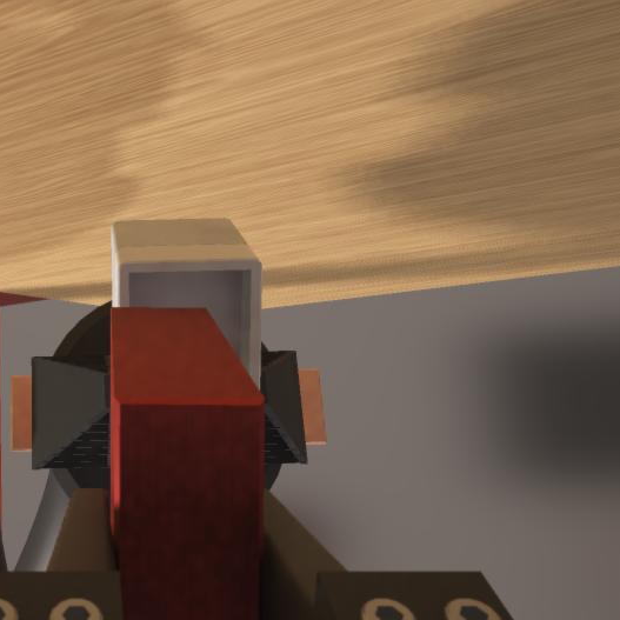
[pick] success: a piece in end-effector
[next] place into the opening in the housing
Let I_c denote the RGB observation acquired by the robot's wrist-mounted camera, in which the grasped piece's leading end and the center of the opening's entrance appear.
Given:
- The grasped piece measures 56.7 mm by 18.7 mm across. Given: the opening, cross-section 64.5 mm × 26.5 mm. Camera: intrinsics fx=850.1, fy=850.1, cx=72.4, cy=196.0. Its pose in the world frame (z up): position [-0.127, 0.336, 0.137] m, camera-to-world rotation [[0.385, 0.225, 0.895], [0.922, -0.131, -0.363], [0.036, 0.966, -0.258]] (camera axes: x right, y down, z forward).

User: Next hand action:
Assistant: Tilt the piece's rear end 10° further from the camera, pivoting on its leading end. Shift the piece 8 mm to the right and 4 mm further from the camera. Then guide it straight in.

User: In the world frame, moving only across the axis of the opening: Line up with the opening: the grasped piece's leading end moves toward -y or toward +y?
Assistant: +y

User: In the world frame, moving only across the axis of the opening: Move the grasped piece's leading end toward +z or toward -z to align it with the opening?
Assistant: +z

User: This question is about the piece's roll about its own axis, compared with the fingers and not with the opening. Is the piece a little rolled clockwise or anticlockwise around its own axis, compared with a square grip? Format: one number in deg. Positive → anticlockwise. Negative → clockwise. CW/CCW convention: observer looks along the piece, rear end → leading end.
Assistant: 0

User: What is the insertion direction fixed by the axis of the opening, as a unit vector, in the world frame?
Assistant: [0.83, -0.32, -0.46]

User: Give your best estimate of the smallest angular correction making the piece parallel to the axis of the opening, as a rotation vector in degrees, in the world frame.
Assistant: [3, 9, -1]

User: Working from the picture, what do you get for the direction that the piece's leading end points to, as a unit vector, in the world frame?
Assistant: [0.90, -0.32, -0.31]
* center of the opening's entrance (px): (189, 408)
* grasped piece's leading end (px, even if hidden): (157, 447)
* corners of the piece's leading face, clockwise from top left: (114, 309), (202, 310), (200, 583), (114, 581)
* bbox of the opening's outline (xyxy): [128, 269, 251, 537]
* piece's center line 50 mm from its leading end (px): (179, 570)
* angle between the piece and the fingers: 12°
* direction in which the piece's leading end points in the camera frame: [0.04, -0.05, 1.00]
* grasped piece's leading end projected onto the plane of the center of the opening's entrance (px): (149, 399)
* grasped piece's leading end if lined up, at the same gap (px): (203, 457)
